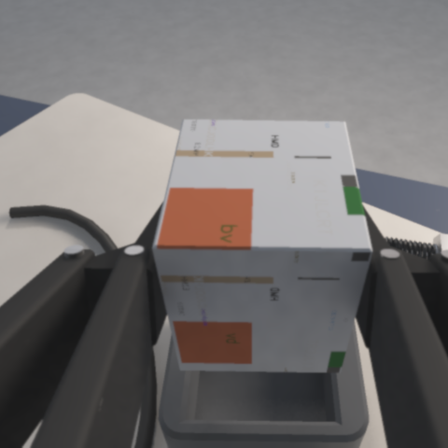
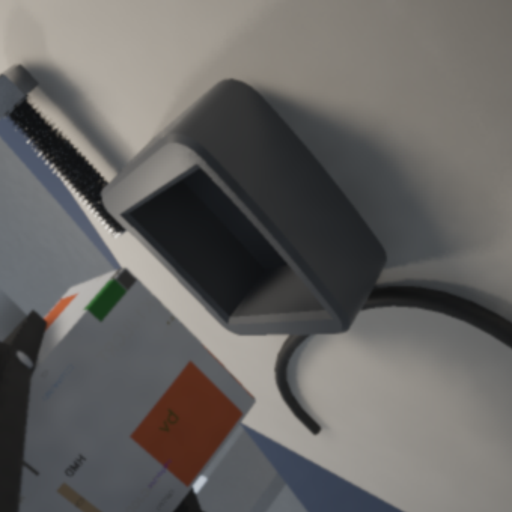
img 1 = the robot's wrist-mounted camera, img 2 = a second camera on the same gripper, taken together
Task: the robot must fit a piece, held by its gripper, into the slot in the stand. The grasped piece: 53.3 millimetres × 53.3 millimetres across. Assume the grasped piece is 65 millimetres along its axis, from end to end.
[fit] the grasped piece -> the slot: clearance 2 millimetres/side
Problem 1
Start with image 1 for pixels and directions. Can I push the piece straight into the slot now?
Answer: Yes. It's lined up and straight, so guide it straight in.
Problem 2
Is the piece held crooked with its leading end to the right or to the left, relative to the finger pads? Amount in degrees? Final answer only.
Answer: 0°
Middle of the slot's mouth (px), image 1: [261, 346]
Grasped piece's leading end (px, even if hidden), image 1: [261, 302]
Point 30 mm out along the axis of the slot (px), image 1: [261, 308]
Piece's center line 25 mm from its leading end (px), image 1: [261, 261]
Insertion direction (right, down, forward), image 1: [-0.01, 0.75, 0.66]
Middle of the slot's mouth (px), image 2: [216, 259]
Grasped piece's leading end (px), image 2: [155, 336]
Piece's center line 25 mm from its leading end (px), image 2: [105, 399]
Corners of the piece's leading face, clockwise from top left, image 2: [73, 287], [126, 267], [255, 398], [175, 384]
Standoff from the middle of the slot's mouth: 34 mm
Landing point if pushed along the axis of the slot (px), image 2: [217, 260]
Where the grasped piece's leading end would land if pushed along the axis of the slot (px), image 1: [260, 346]
